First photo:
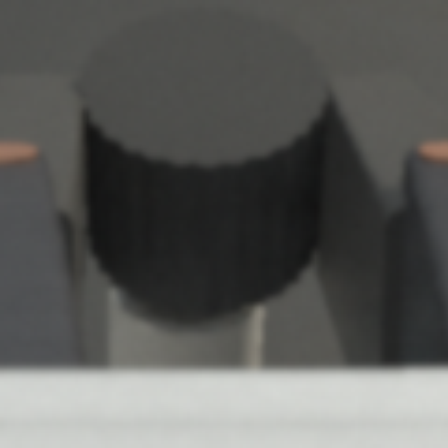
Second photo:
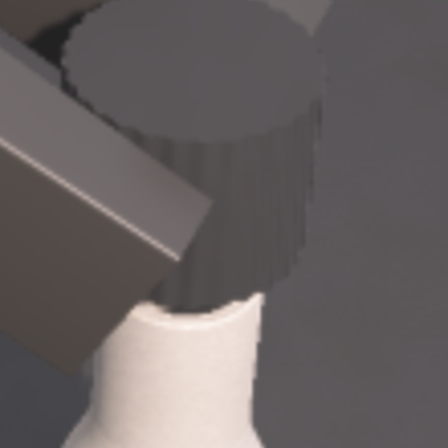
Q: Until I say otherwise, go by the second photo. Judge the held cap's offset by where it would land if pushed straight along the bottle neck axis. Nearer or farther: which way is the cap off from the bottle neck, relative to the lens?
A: Nearer
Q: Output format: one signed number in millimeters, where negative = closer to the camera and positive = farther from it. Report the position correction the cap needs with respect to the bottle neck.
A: 1.3
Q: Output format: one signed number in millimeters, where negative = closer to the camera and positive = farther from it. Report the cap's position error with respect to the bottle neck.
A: -1.3
